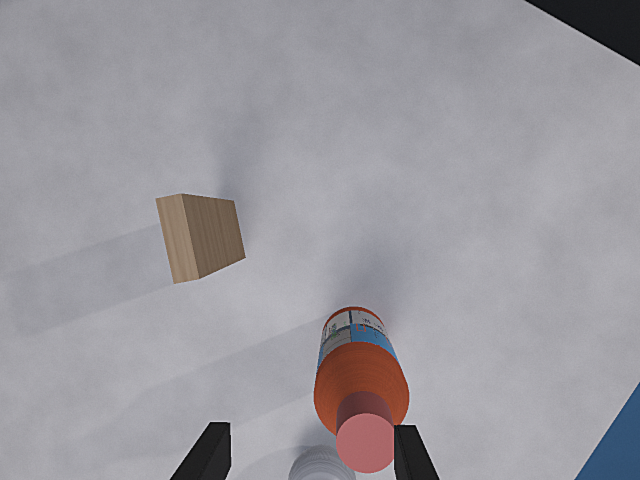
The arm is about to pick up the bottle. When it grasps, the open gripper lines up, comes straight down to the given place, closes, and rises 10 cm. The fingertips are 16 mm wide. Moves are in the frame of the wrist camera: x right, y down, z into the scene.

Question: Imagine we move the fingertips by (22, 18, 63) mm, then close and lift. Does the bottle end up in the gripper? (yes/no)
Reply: yes
